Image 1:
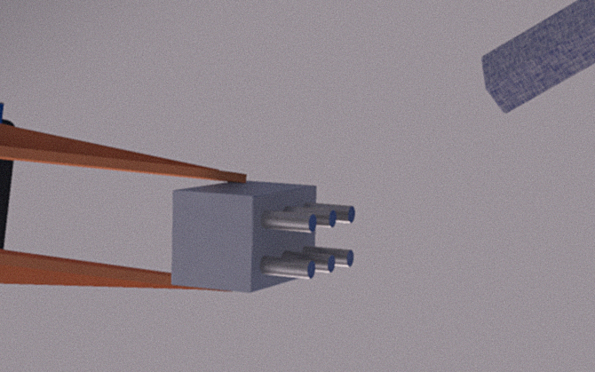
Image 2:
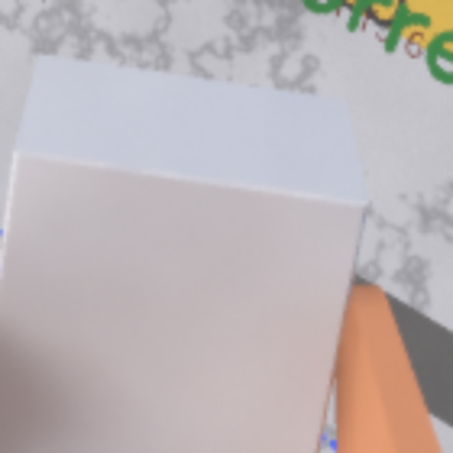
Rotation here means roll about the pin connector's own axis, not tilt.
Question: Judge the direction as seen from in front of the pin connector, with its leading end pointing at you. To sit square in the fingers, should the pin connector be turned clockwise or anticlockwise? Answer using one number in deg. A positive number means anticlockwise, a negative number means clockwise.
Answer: -8

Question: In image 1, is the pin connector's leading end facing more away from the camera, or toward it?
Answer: Toward

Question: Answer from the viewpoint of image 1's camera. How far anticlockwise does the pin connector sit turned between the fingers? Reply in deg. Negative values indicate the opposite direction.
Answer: 8

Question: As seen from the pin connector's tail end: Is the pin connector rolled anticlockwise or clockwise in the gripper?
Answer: Clockwise

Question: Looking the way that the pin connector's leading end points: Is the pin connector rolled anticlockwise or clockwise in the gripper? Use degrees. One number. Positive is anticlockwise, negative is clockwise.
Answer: -8
